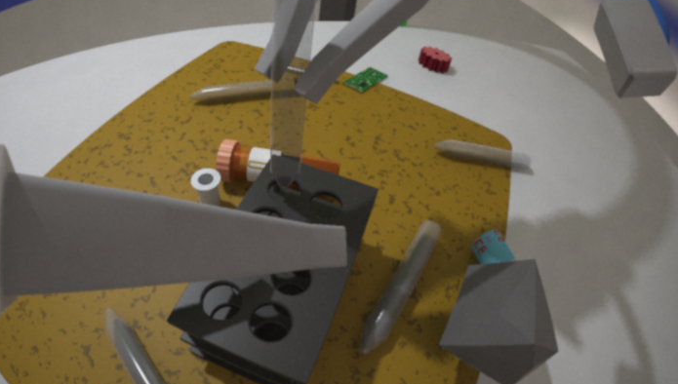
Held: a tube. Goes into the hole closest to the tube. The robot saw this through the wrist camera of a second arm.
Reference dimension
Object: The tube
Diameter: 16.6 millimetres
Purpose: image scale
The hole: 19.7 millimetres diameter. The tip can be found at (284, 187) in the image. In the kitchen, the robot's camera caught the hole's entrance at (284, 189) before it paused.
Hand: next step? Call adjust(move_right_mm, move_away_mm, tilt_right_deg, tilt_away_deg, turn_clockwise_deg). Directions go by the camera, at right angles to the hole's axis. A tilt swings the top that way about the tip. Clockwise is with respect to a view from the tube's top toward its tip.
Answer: adjust(0.6, 0.6, 0, 0, 0)
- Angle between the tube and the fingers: 45°
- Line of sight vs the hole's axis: 42°
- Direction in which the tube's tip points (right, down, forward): [-0.06, 0.60, 0.80]
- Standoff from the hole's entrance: 2 mm
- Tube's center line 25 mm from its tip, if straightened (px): (285, 155)
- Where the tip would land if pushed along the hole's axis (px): (284, 189)
